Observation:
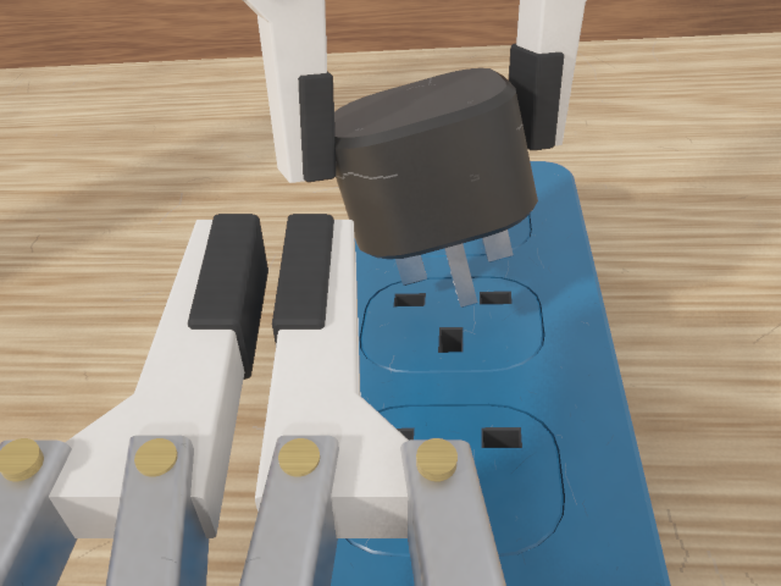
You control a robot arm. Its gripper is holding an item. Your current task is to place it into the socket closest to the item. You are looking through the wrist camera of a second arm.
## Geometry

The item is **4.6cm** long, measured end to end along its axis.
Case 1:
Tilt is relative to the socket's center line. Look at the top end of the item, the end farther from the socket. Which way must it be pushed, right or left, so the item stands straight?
Right
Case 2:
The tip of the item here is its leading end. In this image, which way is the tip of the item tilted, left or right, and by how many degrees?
Right, 11 degrees
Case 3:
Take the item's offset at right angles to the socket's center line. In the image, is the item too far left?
No
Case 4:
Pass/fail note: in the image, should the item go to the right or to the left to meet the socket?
To the left
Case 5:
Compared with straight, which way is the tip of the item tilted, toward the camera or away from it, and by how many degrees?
Toward the camera, 7°
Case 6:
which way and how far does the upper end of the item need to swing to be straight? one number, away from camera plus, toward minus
-7°
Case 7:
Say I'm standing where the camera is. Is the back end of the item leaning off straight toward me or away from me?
Away
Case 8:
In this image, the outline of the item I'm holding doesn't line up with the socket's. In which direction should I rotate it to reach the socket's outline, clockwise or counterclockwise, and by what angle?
Clockwise, 10°.
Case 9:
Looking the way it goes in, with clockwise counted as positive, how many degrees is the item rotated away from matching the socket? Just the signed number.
-10
